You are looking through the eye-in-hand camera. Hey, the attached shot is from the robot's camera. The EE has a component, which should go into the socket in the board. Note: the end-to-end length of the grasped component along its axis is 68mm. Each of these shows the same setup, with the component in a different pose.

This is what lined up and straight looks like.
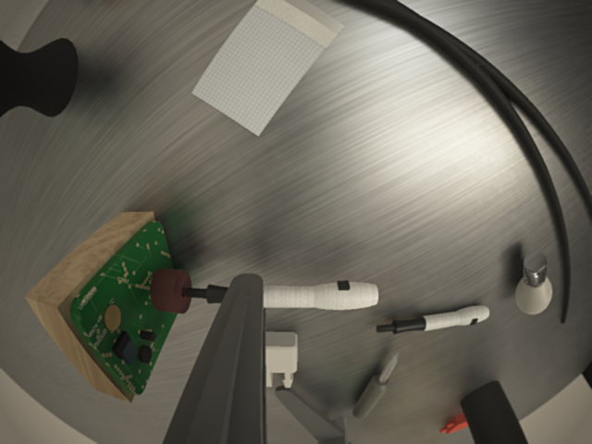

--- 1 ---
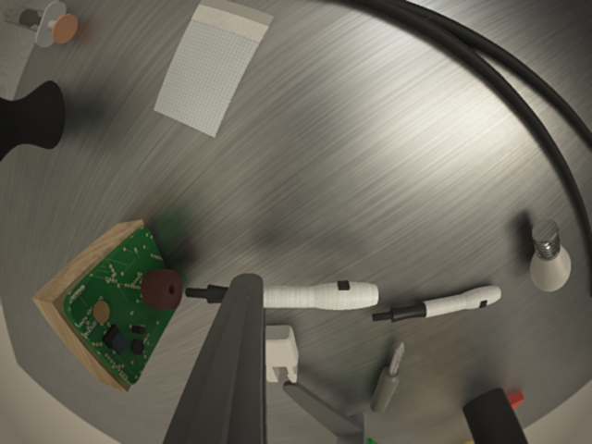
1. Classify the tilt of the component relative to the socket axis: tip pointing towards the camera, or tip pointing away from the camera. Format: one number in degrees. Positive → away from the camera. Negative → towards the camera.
-8

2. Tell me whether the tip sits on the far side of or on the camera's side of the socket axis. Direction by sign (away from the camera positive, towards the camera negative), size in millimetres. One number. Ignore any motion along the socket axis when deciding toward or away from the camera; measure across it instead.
-5

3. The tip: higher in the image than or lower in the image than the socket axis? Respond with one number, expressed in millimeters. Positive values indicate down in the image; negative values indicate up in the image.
1

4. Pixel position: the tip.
(187, 292)

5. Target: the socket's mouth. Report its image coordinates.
(171, 289)
